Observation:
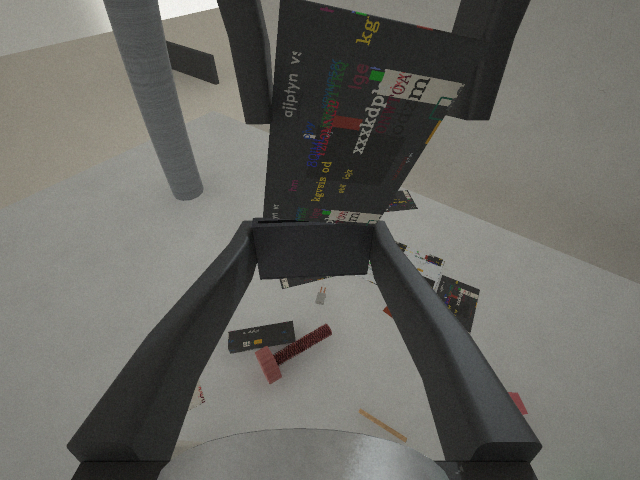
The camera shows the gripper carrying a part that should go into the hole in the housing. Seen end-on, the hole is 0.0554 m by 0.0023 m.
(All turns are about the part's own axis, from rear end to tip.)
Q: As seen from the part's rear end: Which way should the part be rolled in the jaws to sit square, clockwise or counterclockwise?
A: Counterclockwise
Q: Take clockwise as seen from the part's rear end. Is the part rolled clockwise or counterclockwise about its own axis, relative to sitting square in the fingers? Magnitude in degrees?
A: Clockwise, 2°
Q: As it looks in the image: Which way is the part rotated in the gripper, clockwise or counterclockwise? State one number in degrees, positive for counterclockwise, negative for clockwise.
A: -2
